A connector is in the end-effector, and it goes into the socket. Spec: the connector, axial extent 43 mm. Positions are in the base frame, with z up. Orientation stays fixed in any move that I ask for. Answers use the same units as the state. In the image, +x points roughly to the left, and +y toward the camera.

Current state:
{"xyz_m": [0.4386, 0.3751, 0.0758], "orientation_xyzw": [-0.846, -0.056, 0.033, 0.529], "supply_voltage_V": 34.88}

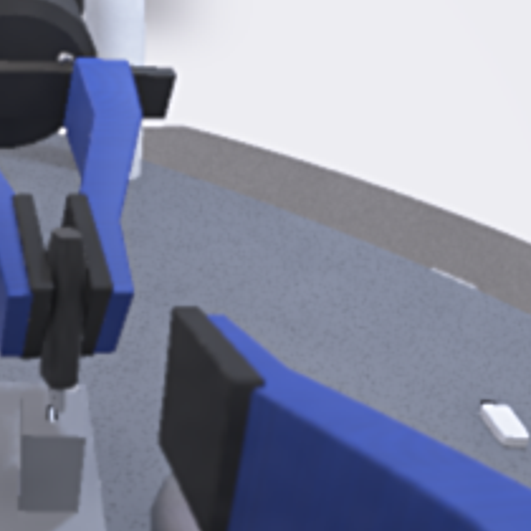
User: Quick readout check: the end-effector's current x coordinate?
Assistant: 0.4386
